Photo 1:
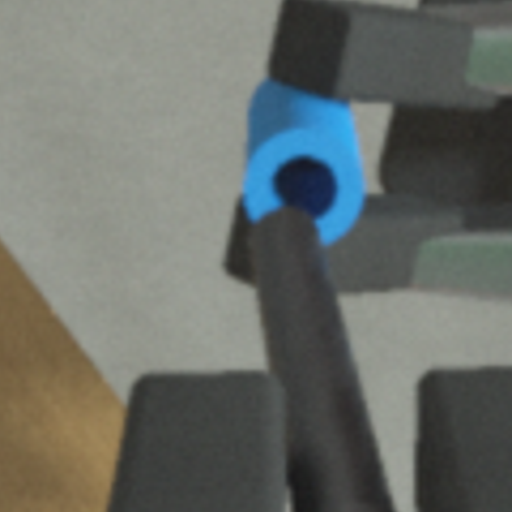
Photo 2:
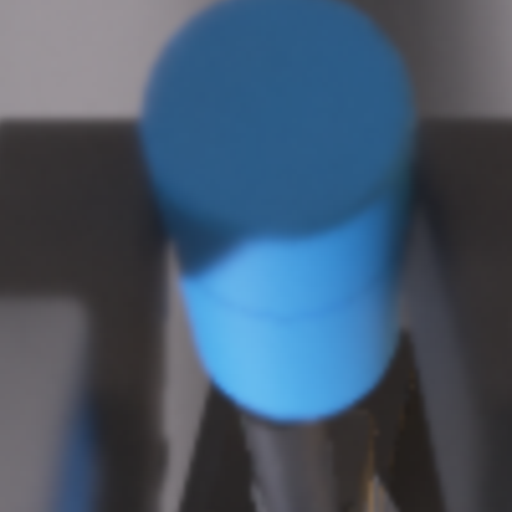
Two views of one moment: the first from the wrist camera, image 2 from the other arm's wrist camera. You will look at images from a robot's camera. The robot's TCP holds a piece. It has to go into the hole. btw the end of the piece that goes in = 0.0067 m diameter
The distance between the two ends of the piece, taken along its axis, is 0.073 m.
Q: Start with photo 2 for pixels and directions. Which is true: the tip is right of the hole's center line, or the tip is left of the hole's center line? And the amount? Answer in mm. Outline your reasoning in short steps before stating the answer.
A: Tip at (275,385), hole at (296,318)
Gap along the axis ≈ 30.5 mm
Pushed straight in, it lands at (259,274)
Its miss has a component of 31.5 px left
Scale that way ≈ 15.79 px/mm
Offset = 31.5 / 15.79 = 2.0 mm
Answer: Left, 2.0 mm

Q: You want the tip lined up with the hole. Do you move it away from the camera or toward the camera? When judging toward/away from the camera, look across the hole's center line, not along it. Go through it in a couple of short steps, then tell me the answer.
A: Tip at (275,385), hole at (296,318)
Gap along the axis ≈ 30.5 mm
Pushed straight in, it lands at (259,274)
Its miss has a component of 48.0 px away from the camera
Scale that way ≈ 15.2 px/mm
Offset = 48.0 / 15.2 = 3.2 mm
Answer: Toward

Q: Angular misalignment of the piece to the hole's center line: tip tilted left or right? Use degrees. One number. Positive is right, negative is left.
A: -1

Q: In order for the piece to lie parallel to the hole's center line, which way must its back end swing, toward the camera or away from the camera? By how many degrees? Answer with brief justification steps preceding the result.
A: Tip at (275,385)
30 mm back along its center line: (297,485)
If it were straight, that would be at (287,462)
The difference has a component of 24.0 px toward the camera
At about 11.05 px/mm, that's 24.0 / 11.05 = 2.2 mm
Its back end leans asin(2.2 / 30) = 4° that way, so its tip points away from the camera
Answer: Away, 4°
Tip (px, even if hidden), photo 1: (284,239)
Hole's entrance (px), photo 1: (304,189)
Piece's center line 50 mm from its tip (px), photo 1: (334,472)
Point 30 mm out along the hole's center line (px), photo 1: (309,269)
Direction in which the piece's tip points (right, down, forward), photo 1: [-0.05, -0.44, 0.90]
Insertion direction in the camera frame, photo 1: [0.01, -0.40, 0.92]
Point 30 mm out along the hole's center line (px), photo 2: (306,420)
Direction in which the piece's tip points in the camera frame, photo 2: [-0.09, -0.35, -0.93]
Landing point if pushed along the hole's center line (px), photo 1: (282,161)

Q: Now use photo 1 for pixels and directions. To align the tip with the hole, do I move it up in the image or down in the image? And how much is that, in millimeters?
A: Down, 2.9 mm

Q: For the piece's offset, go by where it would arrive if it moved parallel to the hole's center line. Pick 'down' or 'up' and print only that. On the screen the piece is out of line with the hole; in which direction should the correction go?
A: down
